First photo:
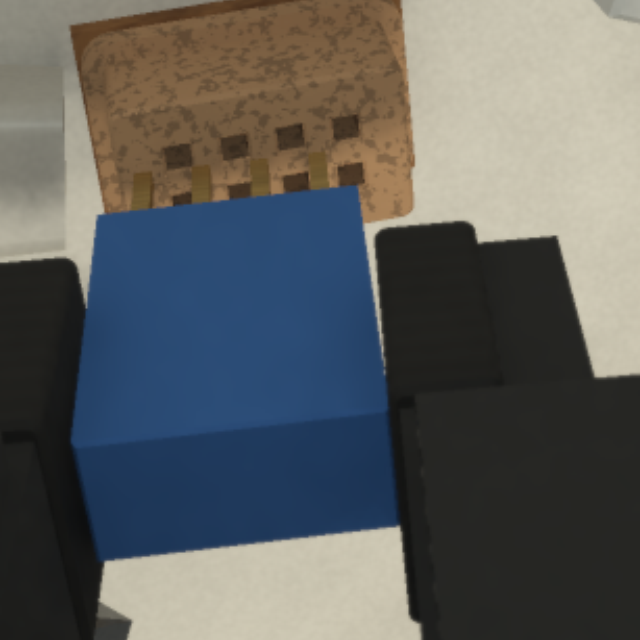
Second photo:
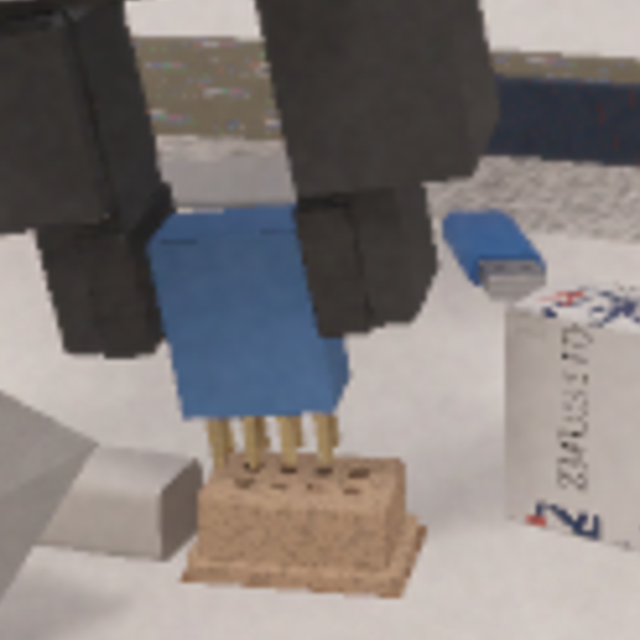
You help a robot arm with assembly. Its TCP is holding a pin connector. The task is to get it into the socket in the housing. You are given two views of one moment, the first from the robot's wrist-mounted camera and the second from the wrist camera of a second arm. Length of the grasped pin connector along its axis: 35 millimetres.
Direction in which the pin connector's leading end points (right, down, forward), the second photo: [0.18, 0.86, 0.48]

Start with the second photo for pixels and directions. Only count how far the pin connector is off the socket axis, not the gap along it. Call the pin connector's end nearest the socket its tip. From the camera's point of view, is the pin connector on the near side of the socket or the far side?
The far side.

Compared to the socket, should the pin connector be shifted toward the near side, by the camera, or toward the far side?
Toward the near side, 0.9 mm.
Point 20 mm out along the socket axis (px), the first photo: (300, 303)

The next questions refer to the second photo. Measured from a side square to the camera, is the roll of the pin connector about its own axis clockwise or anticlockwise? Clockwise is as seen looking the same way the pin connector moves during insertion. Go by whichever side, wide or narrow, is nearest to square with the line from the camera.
Clockwise
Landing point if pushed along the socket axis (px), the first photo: (230, 173)
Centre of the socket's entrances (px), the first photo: (266, 168)
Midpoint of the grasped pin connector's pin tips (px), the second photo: (277, 455)

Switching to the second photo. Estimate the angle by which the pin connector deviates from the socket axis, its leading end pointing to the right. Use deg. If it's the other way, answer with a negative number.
6

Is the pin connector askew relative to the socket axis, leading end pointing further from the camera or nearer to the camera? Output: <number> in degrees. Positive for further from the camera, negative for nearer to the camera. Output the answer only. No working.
0
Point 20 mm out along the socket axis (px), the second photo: (295, 345)
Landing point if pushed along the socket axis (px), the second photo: (278, 476)
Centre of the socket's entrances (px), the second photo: (301, 478)
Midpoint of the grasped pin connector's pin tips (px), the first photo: (234, 193)

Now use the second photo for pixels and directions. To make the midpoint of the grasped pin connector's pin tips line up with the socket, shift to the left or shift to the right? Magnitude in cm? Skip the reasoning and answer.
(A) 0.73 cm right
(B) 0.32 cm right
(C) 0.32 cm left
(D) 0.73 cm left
B

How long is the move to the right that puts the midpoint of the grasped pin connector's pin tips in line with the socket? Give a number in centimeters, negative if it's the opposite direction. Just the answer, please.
0.32
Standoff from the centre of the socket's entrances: 0.33 cm
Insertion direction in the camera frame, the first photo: [-0.17, -0.41, 0.90]
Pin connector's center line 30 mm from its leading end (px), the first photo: (239, 440)
